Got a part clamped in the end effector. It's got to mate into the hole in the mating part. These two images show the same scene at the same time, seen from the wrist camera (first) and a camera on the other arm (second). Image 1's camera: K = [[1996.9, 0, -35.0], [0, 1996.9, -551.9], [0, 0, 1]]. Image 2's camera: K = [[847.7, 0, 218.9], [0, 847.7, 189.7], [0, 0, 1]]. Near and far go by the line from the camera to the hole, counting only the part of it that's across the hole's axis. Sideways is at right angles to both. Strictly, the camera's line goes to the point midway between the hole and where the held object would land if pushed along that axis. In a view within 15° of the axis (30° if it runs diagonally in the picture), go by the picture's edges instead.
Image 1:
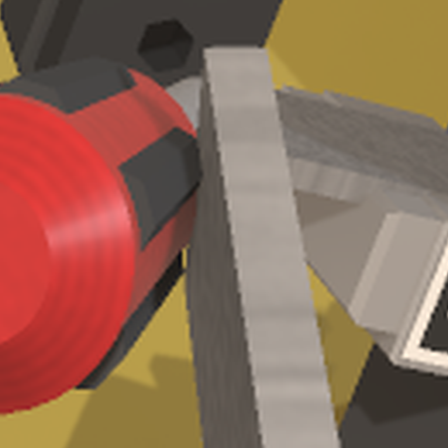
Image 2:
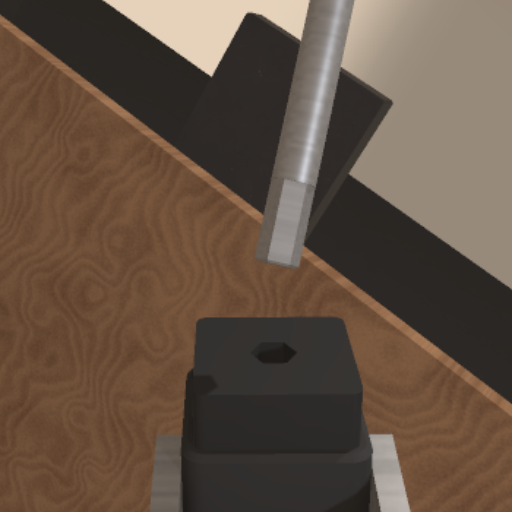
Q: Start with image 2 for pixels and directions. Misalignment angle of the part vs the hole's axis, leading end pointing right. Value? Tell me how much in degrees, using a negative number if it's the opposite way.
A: -11
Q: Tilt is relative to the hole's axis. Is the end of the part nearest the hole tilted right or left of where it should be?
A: left
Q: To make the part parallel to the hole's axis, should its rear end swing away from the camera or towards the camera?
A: Towards
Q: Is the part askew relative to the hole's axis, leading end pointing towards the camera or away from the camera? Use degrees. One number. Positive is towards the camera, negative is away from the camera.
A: 25
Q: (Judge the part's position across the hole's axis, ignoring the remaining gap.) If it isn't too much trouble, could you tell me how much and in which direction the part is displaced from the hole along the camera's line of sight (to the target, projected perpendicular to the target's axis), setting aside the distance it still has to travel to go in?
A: 1 mm toward the camera
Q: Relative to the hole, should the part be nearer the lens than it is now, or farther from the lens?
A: Farther
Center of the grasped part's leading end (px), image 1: (205, 103)
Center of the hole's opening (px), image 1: (165, 45)
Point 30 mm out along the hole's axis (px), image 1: (240, 189)
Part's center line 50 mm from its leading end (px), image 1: (143, 145)
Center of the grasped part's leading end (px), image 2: (276, 264)
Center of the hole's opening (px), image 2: (273, 352)
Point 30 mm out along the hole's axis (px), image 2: (276, 119)
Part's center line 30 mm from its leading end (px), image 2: (326, 24)
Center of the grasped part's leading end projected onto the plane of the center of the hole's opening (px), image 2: (274, 357)
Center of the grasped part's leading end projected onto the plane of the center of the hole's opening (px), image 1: (176, 48)
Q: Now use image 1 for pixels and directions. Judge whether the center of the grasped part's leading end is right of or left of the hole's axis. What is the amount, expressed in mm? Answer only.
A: Right, 1 mm
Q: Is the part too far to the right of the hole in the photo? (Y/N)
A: Y
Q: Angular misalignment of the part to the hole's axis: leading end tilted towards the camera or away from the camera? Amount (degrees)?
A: Away, 27°
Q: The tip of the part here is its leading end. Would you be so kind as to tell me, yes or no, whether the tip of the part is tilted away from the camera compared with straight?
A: Yes
